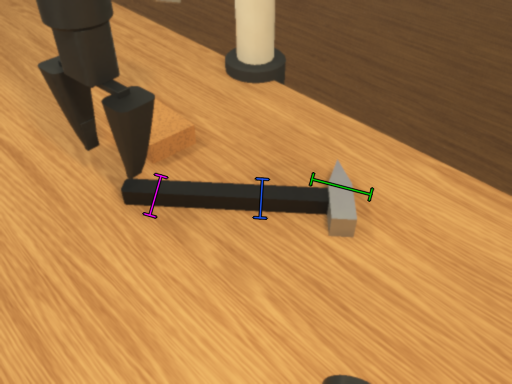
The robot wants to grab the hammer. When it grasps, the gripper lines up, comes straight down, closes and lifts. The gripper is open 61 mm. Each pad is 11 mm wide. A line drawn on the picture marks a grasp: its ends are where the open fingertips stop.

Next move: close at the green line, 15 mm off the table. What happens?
It's held firmly, and lifts cleanly.
